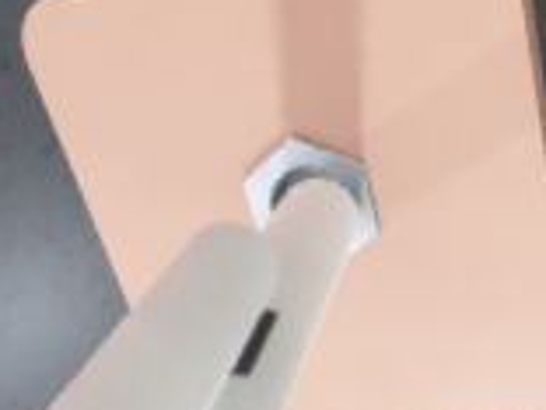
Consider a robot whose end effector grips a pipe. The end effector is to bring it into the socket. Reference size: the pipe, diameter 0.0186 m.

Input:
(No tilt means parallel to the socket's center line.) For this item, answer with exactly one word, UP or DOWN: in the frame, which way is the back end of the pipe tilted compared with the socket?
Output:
UP
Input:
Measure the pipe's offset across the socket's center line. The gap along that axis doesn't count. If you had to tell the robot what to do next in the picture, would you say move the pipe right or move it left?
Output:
I'd say move it left.
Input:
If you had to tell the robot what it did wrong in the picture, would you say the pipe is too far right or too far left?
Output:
I'd say it's too far right.
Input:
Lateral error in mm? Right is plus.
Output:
3 mm
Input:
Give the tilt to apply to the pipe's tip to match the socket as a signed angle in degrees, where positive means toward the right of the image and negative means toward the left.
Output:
+6°
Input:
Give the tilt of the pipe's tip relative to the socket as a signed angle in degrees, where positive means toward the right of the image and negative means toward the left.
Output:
-6°
